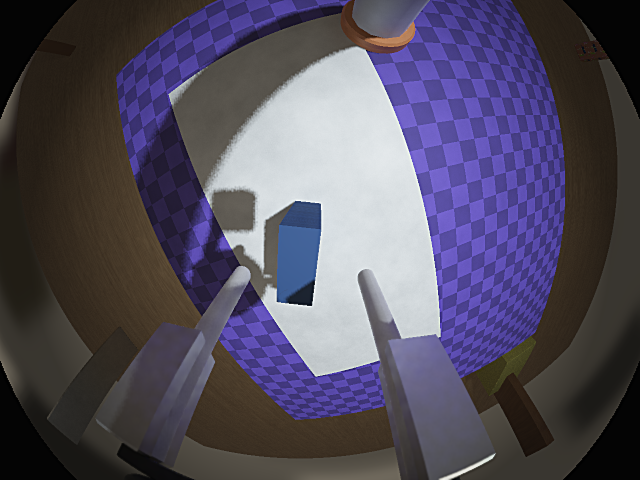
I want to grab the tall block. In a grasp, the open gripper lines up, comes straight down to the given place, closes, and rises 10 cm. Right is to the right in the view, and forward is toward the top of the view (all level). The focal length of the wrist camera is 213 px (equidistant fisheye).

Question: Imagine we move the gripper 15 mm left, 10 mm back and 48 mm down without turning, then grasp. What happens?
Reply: It's held firmly, and lifts cleanly.

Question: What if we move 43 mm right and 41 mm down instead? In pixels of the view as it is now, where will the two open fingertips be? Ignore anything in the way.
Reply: [316, 250] and [398, 251]

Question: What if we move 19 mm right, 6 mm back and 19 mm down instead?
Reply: [283, 269] and [377, 270]

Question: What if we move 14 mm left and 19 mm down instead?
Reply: [241, 260] and [334, 263]

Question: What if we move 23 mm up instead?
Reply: [240, 292] and [363, 296]
